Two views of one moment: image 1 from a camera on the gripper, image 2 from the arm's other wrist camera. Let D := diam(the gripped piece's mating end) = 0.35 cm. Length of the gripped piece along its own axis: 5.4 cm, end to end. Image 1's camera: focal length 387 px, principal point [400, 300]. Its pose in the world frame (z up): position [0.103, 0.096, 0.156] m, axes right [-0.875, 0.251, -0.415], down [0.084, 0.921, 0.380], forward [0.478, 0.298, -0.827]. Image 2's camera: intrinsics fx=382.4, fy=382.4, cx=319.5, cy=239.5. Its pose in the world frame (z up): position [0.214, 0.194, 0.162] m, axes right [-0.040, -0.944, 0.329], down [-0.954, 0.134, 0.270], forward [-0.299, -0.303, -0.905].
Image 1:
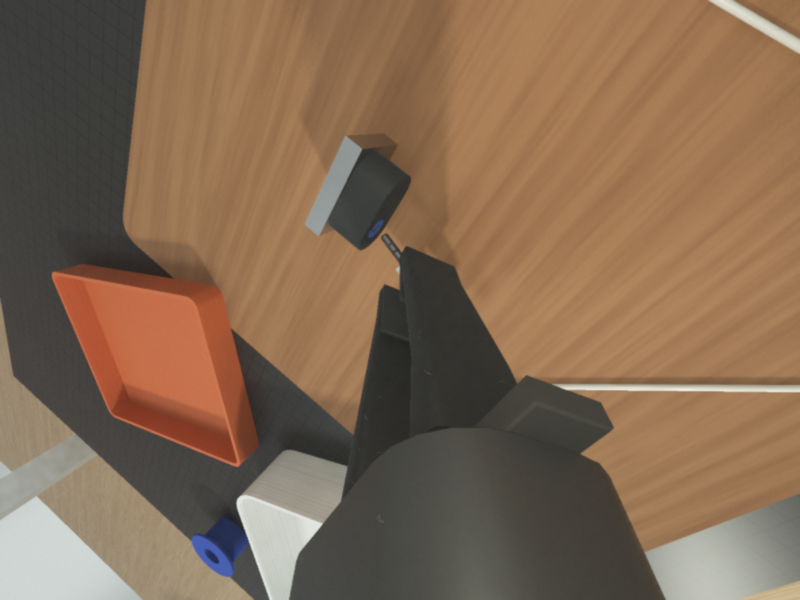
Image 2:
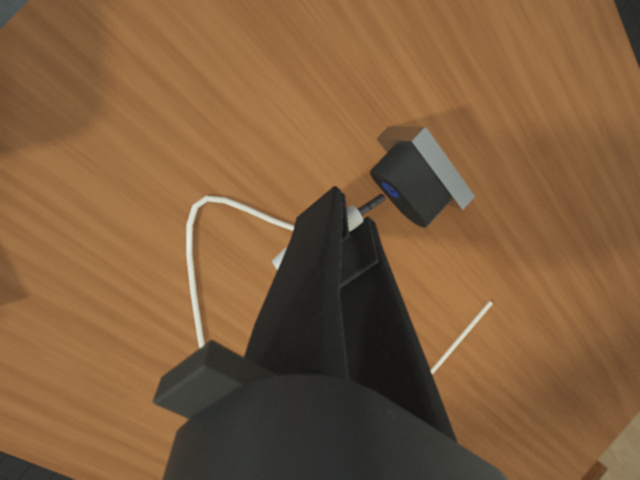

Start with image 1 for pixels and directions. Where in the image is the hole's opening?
[376, 228]
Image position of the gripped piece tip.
[383, 235]
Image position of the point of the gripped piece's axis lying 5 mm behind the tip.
[390, 245]
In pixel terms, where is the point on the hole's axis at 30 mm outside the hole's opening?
[433, 275]
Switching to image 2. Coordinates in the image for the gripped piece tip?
[383, 196]
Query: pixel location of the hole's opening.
[390, 189]
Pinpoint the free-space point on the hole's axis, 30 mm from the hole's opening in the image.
[341, 241]
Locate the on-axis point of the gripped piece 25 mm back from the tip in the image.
[335, 228]
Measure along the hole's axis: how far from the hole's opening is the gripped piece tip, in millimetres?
4.0 mm
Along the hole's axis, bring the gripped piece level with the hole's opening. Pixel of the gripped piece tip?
[389, 189]
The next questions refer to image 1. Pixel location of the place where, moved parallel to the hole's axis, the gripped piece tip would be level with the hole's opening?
[375, 229]
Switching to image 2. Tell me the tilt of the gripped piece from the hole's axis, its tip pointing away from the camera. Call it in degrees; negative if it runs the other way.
8
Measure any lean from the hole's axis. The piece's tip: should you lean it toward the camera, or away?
toward
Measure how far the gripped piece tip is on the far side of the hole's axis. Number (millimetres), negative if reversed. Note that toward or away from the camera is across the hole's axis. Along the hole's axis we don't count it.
-0.1
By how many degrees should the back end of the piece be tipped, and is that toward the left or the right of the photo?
13°, toward the right.
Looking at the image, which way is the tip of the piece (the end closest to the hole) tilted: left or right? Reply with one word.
right
